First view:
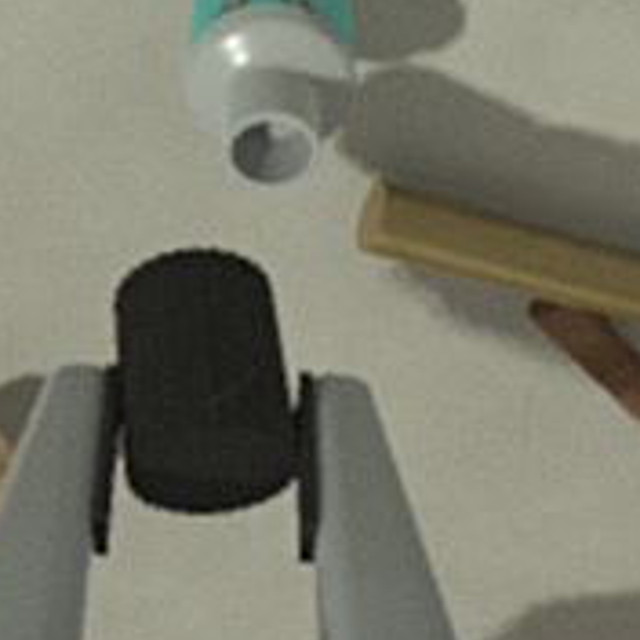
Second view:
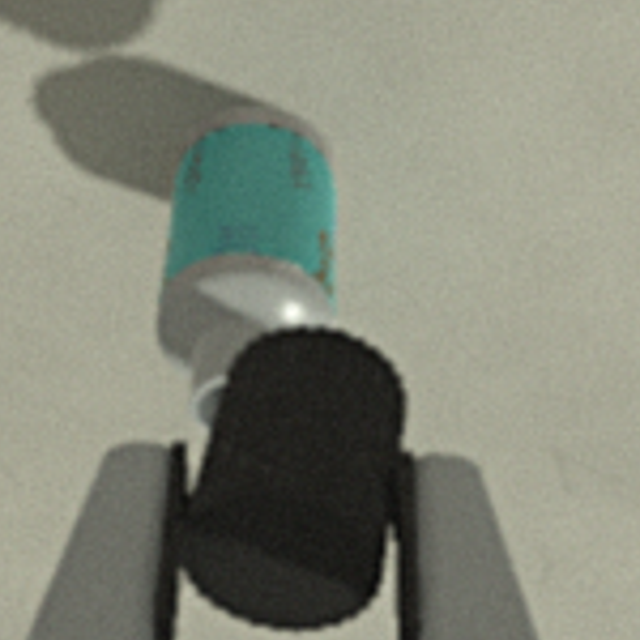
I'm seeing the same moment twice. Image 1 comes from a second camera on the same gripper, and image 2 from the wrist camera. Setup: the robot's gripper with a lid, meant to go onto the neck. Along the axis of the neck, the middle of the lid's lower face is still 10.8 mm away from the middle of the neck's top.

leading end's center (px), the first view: (193,298)
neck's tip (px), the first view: (271,153)
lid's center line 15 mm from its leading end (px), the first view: (204,398)
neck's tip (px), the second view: (238,411)
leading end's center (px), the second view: (316,395)
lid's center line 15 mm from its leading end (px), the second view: (295,491)
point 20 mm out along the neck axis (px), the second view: (229,542)
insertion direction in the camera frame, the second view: [-0.01, -0.52, 0.85]
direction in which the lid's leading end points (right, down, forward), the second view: [0.11, -0.42, 0.90]
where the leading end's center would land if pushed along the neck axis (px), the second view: (317,326)
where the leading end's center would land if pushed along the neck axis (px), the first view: (196,239)
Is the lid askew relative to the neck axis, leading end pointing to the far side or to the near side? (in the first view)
near side
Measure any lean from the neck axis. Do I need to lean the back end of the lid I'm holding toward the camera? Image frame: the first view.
Yes.
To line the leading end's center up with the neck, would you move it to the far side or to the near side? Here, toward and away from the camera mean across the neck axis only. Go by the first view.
near side
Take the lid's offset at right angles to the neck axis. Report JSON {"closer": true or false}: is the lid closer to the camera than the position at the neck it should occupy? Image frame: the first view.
{"closer": false}
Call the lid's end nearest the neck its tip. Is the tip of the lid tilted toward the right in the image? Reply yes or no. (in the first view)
no
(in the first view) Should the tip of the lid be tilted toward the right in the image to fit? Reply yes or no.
yes
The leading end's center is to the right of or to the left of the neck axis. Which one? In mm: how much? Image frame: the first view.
9.3 mm left
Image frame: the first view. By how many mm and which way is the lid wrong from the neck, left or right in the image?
9.3 mm left
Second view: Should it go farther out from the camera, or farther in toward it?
Farther out from the camera, 15.3 mm.
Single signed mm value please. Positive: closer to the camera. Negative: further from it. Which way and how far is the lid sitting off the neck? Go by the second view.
15.3
